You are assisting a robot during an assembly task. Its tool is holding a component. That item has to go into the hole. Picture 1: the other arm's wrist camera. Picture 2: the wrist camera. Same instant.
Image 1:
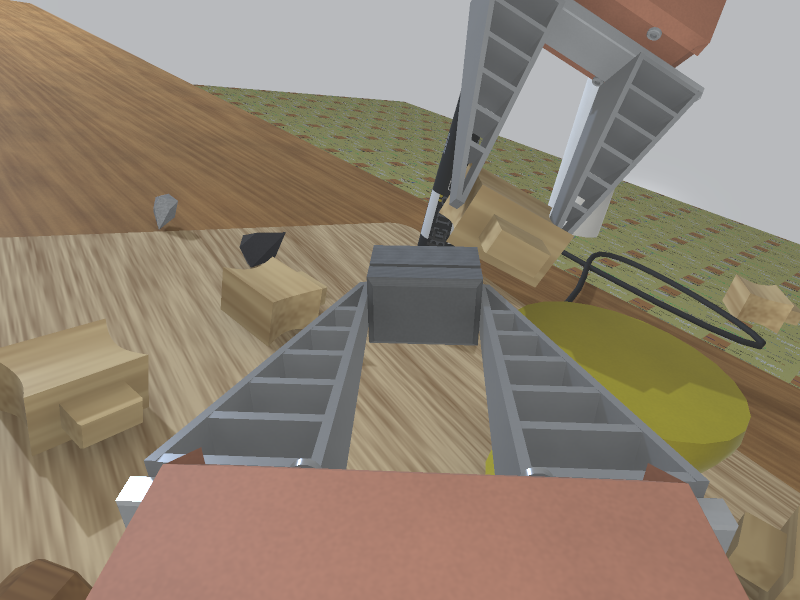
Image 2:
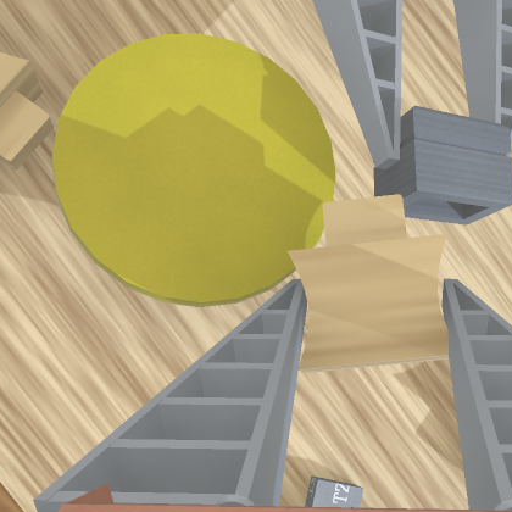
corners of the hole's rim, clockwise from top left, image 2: (398, 210), (422, 197), (489, 207), (463, 219)
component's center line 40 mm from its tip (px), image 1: (495, 210)
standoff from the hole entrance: 0.004 m
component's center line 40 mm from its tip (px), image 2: (378, 362)
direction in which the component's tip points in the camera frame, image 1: [0.03, 0.49, -0.87]
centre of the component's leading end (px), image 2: (362, 203)
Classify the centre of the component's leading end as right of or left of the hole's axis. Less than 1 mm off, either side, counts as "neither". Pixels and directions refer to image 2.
left
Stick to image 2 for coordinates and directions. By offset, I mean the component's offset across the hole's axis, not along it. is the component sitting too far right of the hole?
no
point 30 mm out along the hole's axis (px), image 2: (449, 314)
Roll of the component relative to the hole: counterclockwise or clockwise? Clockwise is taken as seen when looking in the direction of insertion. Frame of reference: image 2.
counterclockwise
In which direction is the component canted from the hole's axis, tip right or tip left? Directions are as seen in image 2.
left
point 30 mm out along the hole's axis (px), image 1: (425, 240)
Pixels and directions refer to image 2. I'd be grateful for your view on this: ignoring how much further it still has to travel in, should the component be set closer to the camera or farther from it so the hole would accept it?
farther
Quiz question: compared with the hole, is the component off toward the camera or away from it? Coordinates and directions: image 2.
Toward it
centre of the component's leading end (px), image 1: (518, 254)
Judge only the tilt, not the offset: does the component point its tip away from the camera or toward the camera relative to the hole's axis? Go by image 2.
toward
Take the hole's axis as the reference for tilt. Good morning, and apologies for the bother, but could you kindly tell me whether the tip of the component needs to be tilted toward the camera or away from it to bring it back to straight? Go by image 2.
Away
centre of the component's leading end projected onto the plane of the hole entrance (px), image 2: (361, 188)
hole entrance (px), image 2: (444, 209)
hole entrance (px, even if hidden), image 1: (424, 276)
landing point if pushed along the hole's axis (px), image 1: (520, 259)
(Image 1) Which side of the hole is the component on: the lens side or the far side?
the lens side
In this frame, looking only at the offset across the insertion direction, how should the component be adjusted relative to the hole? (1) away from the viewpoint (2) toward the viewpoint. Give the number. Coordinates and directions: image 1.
1
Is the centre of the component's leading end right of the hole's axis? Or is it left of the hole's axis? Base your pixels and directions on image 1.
right
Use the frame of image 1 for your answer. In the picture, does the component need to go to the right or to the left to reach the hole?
It needs to go to the left.
